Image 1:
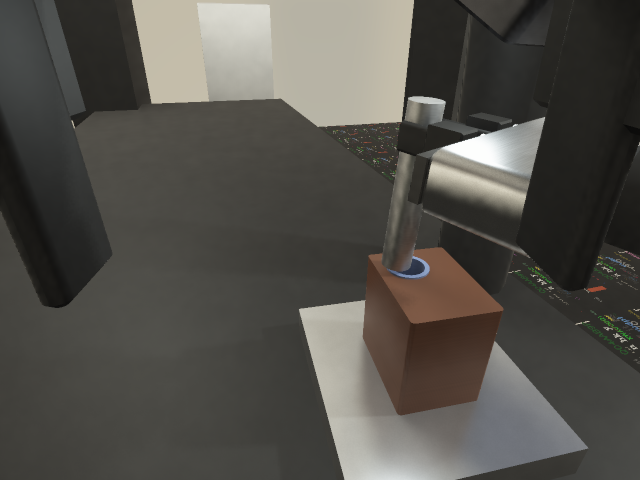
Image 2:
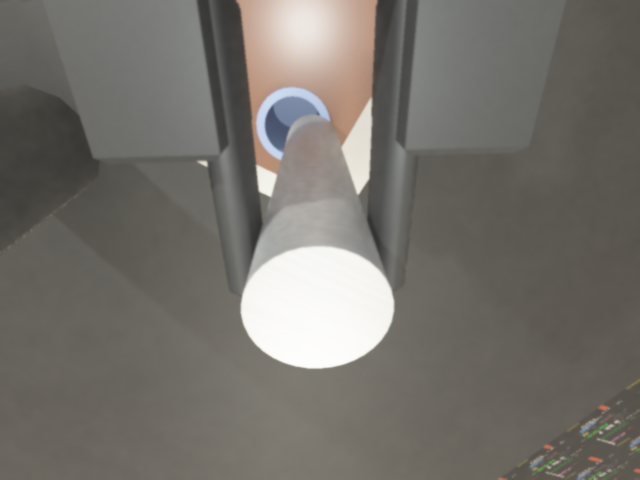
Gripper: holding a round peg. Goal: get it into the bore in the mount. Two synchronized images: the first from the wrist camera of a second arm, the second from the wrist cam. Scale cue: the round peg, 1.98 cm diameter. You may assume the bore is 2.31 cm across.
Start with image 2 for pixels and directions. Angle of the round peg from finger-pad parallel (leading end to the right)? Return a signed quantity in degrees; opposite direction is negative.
0
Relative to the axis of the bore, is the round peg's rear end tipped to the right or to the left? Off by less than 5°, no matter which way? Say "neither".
neither
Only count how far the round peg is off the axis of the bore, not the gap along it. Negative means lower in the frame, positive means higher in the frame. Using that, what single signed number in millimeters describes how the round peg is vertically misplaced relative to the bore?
-4.6 mm
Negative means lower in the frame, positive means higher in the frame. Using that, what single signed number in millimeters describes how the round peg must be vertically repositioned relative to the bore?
+4.6 mm
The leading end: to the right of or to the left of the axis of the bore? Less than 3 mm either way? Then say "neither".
Right
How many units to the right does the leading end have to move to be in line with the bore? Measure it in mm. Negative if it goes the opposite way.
-7.4
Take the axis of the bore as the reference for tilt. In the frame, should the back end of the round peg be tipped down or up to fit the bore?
down
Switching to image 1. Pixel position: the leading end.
(395, 263)
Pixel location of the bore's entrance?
(407, 265)
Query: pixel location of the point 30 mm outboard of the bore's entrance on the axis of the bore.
(412, 226)
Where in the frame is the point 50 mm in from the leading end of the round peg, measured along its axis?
(408, 195)
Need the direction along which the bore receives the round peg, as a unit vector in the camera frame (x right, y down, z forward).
[0.00, 0.88, 0.47]
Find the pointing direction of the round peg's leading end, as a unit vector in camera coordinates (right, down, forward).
[-0.06, 0.86, 0.51]
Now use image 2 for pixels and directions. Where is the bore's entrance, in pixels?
(293, 127)
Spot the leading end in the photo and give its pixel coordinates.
(312, 140)
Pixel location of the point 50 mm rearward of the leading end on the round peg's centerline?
(313, 180)
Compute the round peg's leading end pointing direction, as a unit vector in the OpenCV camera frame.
[-0.03, -0.46, 0.89]
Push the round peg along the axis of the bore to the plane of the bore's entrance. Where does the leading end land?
(312, 138)
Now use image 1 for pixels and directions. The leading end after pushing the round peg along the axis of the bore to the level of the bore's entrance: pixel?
(395, 266)
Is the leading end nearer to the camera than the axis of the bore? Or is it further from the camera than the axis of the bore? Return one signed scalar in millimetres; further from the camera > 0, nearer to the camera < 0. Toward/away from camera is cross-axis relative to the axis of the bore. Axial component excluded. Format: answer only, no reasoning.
-3.5
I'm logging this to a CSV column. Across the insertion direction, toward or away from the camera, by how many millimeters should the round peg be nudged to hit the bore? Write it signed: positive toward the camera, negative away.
-3.5
